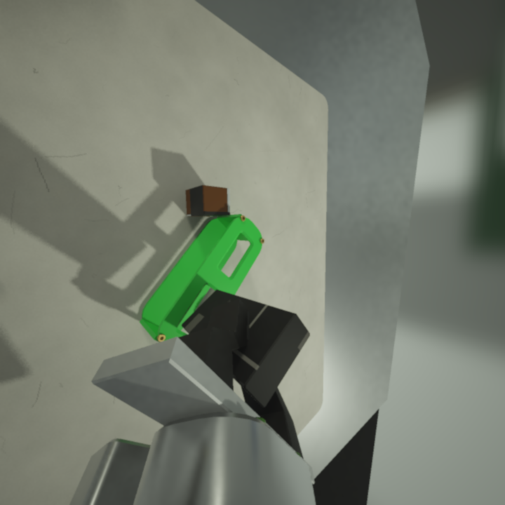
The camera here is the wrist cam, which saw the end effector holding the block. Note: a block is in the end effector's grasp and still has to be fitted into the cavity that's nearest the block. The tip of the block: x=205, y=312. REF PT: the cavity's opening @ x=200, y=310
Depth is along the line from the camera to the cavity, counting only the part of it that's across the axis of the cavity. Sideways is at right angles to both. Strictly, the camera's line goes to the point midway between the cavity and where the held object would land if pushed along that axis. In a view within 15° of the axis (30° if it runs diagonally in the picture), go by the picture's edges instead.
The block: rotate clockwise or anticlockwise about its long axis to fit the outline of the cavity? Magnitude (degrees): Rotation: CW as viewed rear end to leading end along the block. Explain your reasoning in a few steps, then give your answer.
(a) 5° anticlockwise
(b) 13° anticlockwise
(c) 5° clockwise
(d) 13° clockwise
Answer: Across its leading end, its midline runs from x=187, y=331 to x=221, y=296
Matched to the cavity, that would run from x=191, y=334 to x=218, y=292
So it's rolled about 13° clockwise
Final answer: b
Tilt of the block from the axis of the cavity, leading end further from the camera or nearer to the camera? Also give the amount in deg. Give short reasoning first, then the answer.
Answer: If it were straight, the block would be seen about 36° from end-on
It's seen about 26° from end-on
Its rear end leans 36 - 26 = 10° nearer to the camera, so its leading end points further from the camera
Final answer: 10° further
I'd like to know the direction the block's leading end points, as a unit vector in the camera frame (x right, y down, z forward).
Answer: [-0.55, 0.03, 0.84]
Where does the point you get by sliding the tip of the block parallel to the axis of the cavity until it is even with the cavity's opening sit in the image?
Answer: x=202, y=310
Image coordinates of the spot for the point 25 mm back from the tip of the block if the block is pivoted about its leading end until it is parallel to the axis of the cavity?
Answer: x=225, y=324
